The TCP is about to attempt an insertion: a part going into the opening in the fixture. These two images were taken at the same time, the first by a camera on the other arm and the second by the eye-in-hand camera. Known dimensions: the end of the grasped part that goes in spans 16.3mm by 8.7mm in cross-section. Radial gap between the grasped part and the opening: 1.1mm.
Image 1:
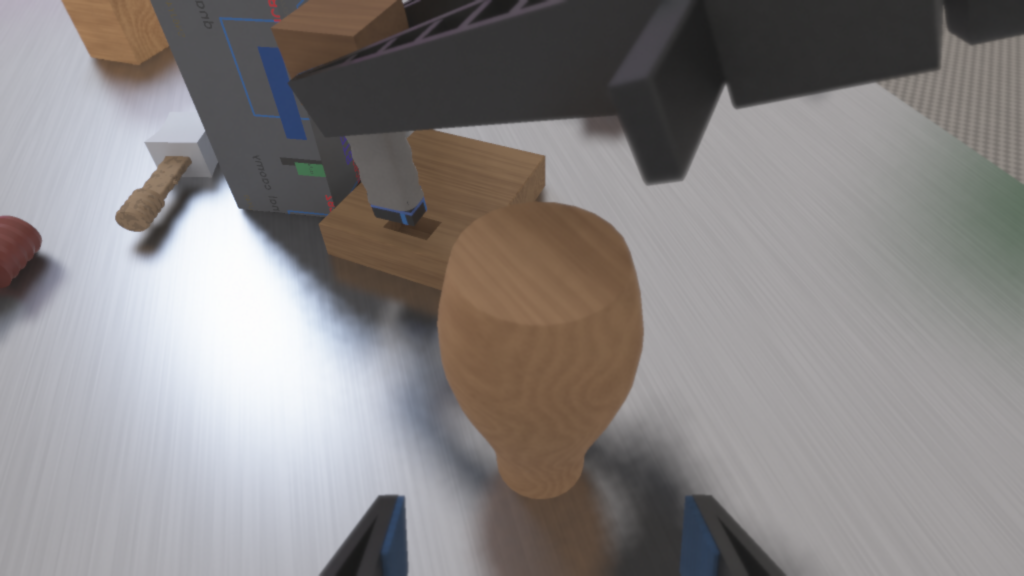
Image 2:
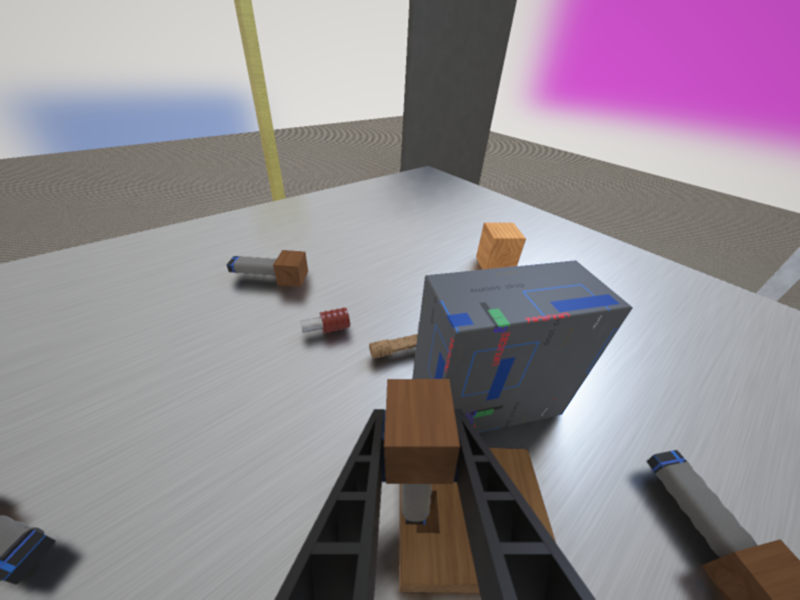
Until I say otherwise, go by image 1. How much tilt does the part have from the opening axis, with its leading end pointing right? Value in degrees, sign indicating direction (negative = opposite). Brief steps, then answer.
Leading end at (401, 214)
50 mm back along its center line: (359, 82)
If it were straight, that would be at (375, 80)
The difference has a component of 16.1 px left
At about 3.48 px/mm, that's 16.1 / 3.48 = 4.6 mm
Its rear end leans asin(4.6 / 50) = 5° that way, so its leading end points right
Answer: 5
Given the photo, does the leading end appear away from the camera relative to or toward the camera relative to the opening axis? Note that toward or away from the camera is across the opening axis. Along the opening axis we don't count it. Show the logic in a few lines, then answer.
Image 1: leading end at (401, 214), opening at (412, 224)
Image 2: leading end at (414, 505), opening at (427, 510)
Let g be the gap along the axis, d the offset away from image 1's camera, and s the offset to the right in image 1
s ≈ -3.1 mm
In image 1 it looks 4.1 mm out along the axis: 0.78 g + 0.63 d + 0.01 s = 4.1
In image 2 it looks -0.1 mm out along the axis: 0.34 g + 0.81 d - 0.49 s = -0.1
Solving: g = 10.5 mm, d = -6.4 mm
Answer: toward
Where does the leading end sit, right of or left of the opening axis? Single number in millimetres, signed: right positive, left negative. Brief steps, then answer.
Leading end at (401, 214), opening at (412, 224)
Gap along the axis ≈ 10.4 mm
Pushed straight in, it lands at (405, 237)
Its miss has a component of 8.6 px left
Scale that way ≈ 2.79 px/mm
Offset = 8.6 / 2.79 = 3.1 mm
Answer: -3.1
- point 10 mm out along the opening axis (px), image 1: (408, 202)
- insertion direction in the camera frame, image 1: [0.03, 0.70, 0.71]
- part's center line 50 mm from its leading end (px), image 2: (418, 444)
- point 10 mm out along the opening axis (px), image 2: (429, 502)
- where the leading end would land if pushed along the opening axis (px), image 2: (413, 513)
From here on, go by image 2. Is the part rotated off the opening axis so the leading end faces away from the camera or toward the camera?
toward
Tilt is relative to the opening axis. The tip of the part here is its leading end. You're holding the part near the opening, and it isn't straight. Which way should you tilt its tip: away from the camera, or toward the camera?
away
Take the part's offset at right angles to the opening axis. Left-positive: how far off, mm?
6.1 mm
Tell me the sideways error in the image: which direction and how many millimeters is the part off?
Left, 6.1 mm
